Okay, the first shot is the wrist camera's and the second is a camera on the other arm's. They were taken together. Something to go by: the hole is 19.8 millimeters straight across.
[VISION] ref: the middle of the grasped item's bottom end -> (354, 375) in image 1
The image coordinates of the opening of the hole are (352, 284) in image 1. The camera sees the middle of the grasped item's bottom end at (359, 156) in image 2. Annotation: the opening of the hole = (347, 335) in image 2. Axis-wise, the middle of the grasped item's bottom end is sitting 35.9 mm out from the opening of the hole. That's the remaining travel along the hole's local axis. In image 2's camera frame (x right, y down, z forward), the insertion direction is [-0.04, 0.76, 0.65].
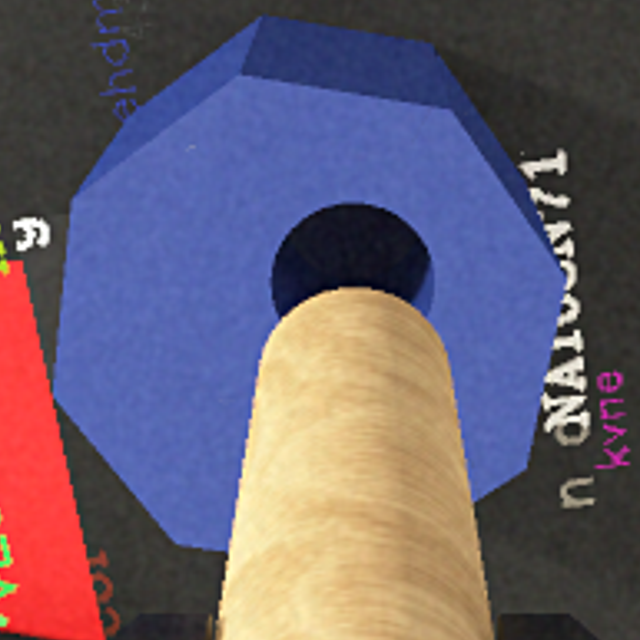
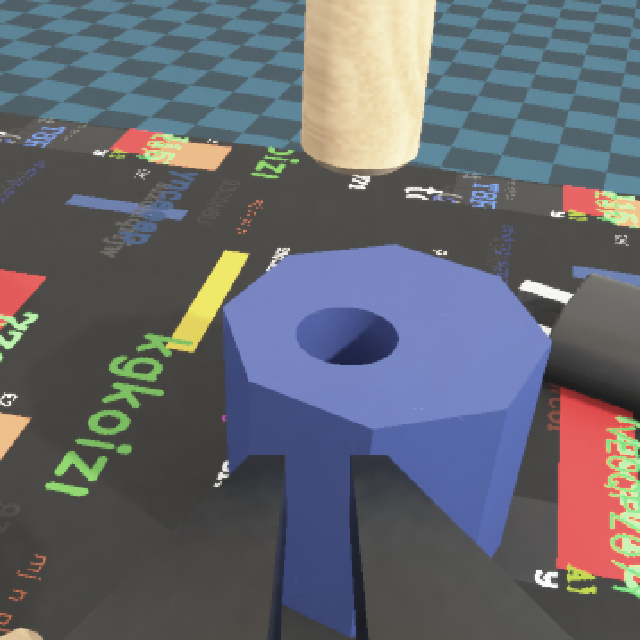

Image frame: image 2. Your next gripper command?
It's lined up and straight, so push it straight in.
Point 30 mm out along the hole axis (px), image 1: (352, 358)
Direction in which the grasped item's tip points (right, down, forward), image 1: [0.00, -0.41, 0.91]
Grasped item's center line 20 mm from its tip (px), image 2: (368, 30)
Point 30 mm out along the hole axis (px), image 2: (358, 189)
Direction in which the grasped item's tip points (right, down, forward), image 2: [-0.04, 0.76, 0.65]
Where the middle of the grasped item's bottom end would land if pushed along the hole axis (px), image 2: (345, 335)
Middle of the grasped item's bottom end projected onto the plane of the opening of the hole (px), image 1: (354, 283)
